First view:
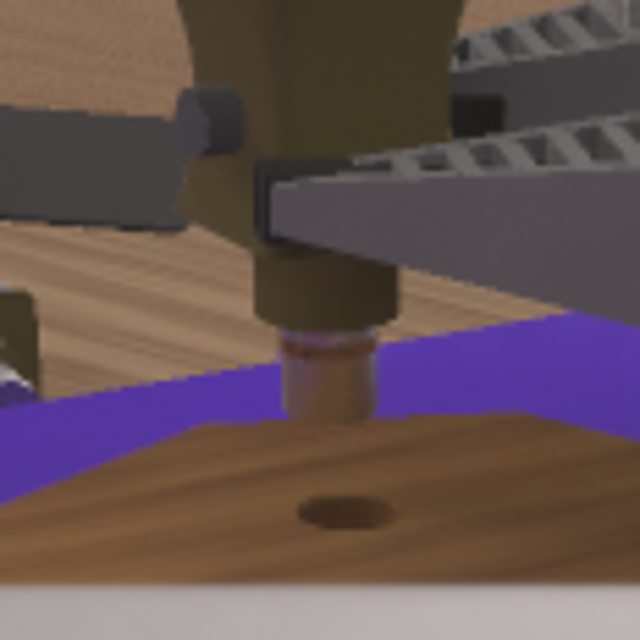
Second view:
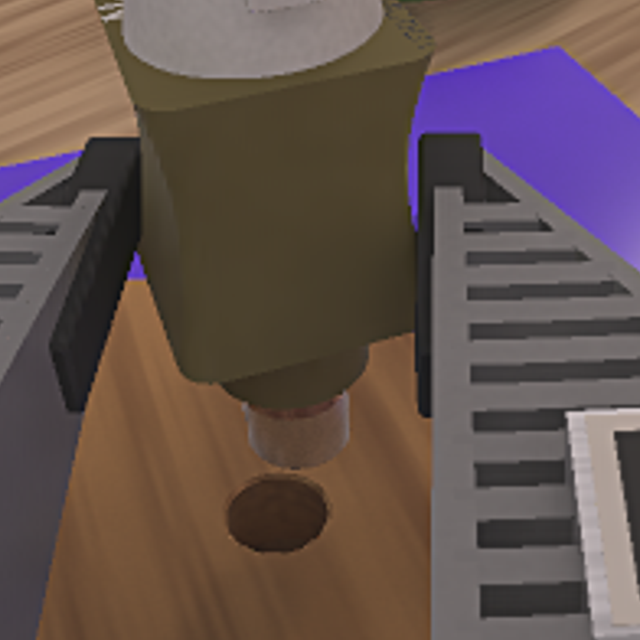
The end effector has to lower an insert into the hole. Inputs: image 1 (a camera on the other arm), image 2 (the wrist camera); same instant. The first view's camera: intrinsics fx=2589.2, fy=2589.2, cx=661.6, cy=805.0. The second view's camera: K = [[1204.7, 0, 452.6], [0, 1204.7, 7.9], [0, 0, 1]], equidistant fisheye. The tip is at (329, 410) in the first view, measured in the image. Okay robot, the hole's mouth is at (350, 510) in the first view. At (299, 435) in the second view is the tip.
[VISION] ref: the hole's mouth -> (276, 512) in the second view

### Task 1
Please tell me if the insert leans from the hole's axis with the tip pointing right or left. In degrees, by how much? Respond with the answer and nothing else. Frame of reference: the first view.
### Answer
right, 0.6°

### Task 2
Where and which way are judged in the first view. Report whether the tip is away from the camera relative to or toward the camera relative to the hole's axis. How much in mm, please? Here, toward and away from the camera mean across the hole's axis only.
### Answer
away, 3 mm

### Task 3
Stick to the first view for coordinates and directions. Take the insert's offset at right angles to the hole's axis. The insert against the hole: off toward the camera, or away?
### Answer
away
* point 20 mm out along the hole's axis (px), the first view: (348, 336)
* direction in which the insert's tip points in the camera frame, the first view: [-0.03, 0.89, 0.46]
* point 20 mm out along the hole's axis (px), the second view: (254, 379)
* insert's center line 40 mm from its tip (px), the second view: (260, 96)
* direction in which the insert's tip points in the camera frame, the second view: [0.01, 0.91, 0.42]
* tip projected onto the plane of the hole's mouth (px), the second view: (309, 501)
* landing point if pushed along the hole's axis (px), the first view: (331, 500)

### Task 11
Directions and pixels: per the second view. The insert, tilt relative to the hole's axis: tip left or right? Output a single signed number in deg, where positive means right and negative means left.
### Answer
-0.3
